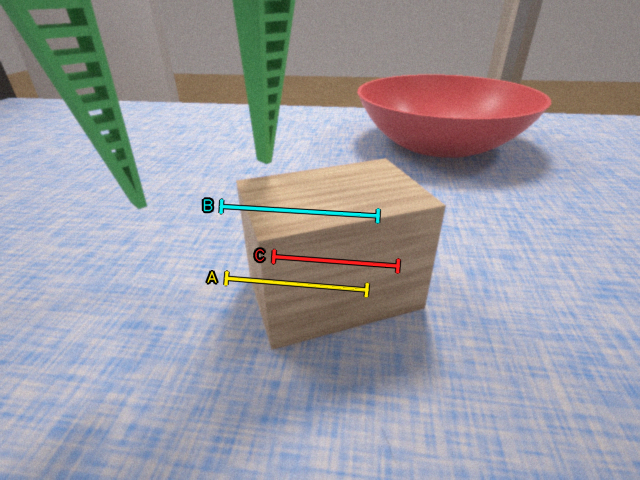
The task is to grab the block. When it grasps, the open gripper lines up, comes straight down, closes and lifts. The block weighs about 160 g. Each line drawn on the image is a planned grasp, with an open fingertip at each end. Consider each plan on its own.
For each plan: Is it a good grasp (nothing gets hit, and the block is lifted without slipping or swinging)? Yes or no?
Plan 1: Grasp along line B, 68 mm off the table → No
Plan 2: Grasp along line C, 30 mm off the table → No
